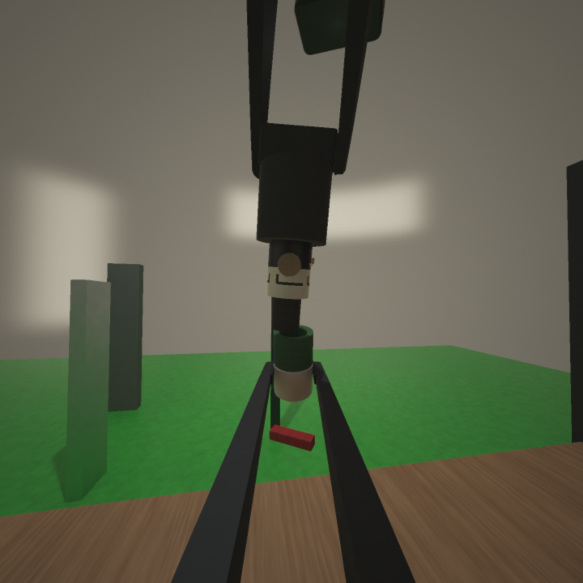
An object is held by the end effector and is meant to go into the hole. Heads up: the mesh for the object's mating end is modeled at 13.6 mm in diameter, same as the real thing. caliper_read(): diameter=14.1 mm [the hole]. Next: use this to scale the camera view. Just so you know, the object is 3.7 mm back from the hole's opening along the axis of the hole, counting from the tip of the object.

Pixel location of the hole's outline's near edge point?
(293,336)
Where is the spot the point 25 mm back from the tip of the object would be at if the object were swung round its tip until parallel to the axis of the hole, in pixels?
(284,277)
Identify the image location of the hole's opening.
(293,331)
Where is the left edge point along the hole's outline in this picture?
(279,331)
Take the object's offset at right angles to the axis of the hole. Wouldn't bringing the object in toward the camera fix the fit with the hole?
No
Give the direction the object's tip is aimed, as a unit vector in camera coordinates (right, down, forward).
[-0.07, 0.99, 0.12]
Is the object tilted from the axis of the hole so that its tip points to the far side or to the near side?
near side
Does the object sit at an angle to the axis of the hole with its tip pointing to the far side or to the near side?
near side
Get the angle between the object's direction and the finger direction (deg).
0
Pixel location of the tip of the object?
(285,328)
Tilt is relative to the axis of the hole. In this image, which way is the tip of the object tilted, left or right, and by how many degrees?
Left, 4 degrees
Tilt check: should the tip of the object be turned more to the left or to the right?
right
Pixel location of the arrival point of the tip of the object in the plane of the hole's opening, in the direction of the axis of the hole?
(285,335)
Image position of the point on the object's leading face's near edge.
(285,331)
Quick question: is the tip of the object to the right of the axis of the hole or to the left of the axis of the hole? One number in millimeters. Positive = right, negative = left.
-4
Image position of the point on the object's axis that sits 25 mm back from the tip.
(288,277)
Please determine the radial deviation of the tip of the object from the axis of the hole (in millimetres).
7
